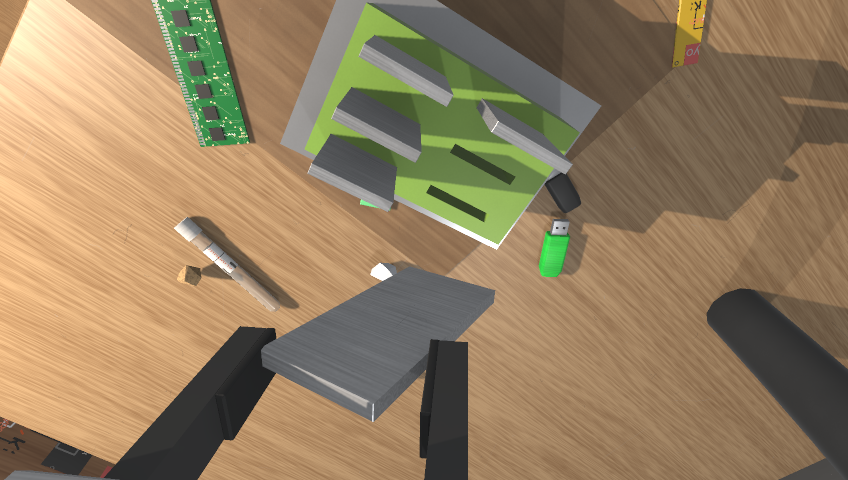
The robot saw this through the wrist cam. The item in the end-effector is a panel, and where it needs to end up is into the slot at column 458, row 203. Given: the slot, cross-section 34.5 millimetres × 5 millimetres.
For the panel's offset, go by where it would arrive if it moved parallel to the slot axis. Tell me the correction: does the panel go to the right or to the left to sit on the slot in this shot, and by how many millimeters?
To the right, 9 millimeters

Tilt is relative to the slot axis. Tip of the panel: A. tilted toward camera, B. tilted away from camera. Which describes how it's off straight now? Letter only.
B

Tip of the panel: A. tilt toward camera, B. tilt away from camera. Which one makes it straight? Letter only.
A

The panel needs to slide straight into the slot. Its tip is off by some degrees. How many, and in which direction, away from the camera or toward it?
19.3 degrees, away from the camera.

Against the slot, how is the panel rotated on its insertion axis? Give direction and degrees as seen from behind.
Anticlockwise 28.2°

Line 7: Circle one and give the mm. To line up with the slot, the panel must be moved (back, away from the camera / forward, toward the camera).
Back, away from the camera, 2 mm

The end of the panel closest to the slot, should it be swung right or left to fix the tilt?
It should be swung left.
